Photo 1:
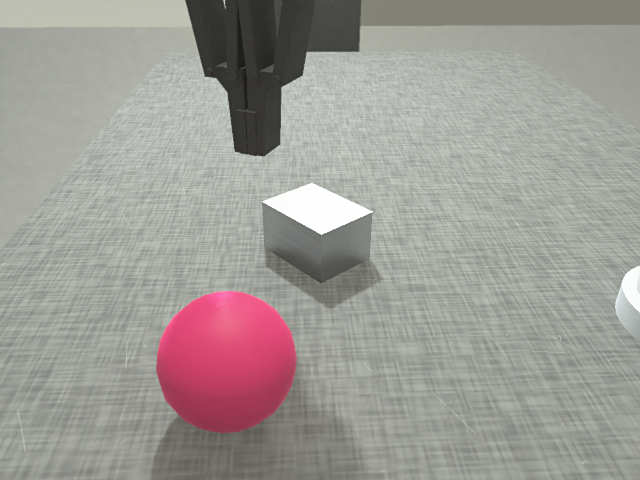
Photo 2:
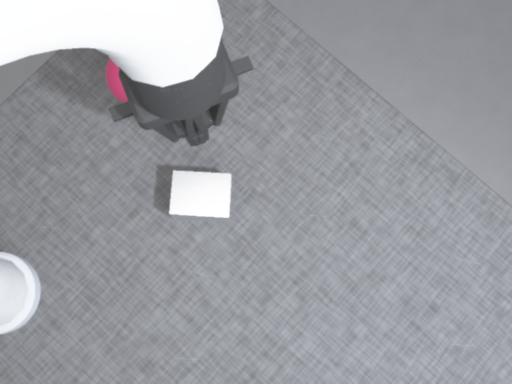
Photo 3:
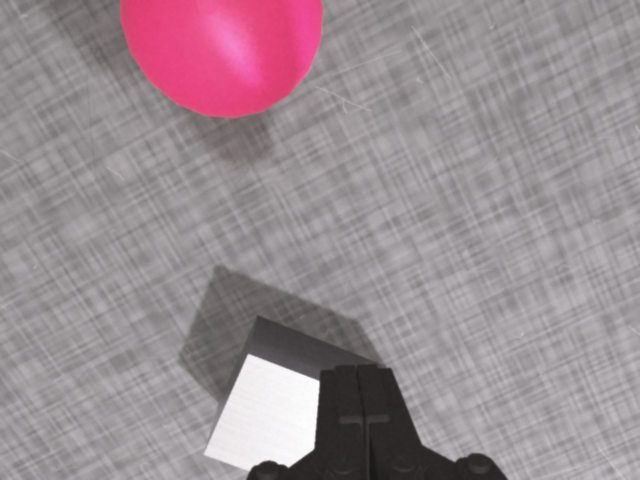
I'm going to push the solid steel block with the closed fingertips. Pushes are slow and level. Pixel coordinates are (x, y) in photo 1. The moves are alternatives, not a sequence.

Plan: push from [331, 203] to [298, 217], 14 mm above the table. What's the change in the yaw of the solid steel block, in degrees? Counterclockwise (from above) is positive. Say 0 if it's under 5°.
29

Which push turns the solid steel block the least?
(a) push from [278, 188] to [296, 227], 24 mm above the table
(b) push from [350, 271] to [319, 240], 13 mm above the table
(b)

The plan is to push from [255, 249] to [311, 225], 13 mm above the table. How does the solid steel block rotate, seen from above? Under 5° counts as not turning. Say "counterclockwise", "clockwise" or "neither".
clockwise

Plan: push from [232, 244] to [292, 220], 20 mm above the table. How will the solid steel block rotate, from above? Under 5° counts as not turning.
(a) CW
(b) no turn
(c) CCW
a

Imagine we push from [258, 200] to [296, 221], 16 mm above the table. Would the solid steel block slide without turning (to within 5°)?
Yes
